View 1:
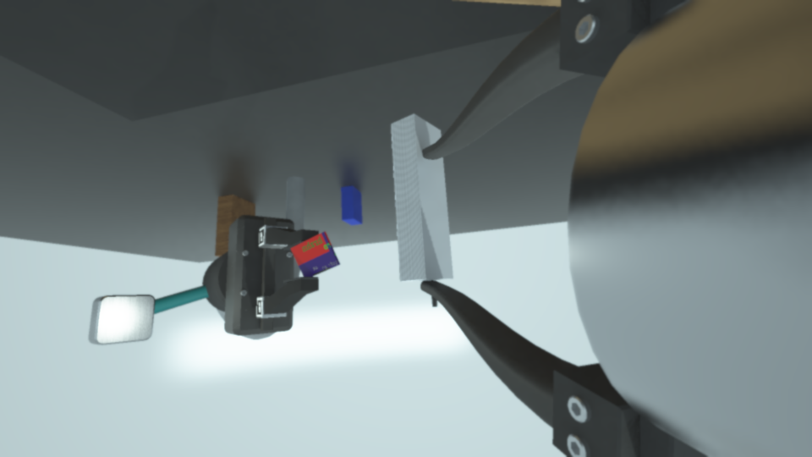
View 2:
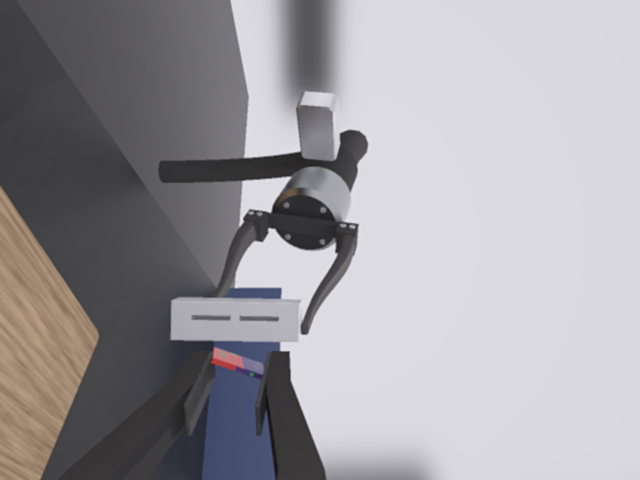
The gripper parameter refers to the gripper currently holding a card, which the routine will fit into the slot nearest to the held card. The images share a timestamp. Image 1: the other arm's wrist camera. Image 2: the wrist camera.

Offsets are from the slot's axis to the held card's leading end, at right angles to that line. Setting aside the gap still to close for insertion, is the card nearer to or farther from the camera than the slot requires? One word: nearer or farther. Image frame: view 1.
farther

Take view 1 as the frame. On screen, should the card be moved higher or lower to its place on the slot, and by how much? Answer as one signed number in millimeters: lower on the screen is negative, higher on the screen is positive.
+1.3 mm

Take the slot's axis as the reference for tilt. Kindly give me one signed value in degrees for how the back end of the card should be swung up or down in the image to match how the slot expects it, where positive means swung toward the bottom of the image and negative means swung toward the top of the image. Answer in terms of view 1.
-11°

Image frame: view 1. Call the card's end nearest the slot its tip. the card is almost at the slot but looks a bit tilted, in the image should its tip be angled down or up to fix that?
its tip should be angled down.

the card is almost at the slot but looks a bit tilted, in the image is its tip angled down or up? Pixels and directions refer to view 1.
its tip is angled up.

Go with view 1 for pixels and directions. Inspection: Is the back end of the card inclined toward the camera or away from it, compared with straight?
The back end is inclined 10° toward the camera.
